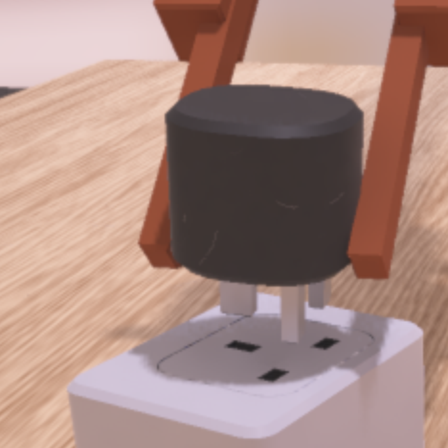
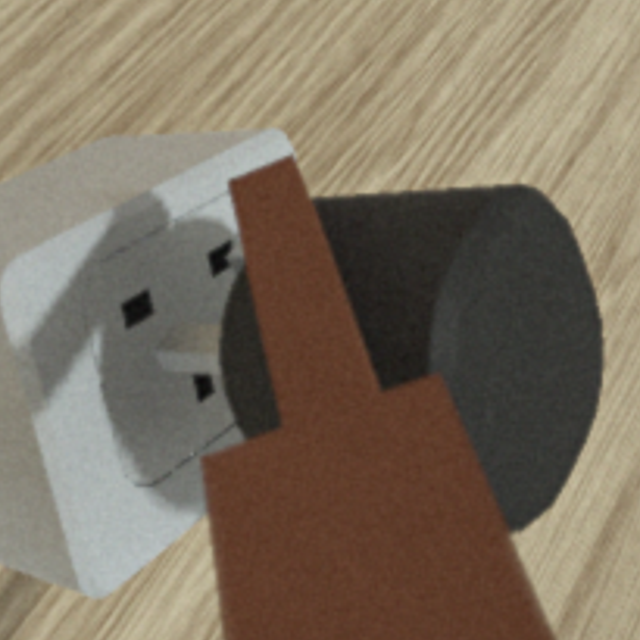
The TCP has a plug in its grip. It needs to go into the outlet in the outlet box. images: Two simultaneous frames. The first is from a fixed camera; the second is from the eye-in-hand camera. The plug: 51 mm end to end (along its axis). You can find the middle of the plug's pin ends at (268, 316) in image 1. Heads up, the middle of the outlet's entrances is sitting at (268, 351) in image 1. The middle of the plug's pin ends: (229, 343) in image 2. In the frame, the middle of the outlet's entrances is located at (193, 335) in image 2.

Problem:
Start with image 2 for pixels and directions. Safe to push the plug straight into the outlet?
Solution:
Not yet. Swing the plug's back end 3 degrees toward the bottom of the picture, pivoting on its tip. Twist it 18 degrees clockwise, as seen from its back end. Move the plug 0.7 mm toward the top of the picture and 1.2 mm away from the viewer. Then slide it straight in.
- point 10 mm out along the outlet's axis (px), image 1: (265, 312)
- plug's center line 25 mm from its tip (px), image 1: (267, 215)
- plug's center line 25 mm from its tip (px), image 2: (362, 351)
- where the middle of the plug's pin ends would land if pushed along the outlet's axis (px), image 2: (188, 338)
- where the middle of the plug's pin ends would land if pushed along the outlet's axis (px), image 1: (271, 349)

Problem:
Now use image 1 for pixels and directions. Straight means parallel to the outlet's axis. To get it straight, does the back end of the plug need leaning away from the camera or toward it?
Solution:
Away from the camera

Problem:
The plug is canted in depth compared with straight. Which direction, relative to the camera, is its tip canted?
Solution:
Away from the camera
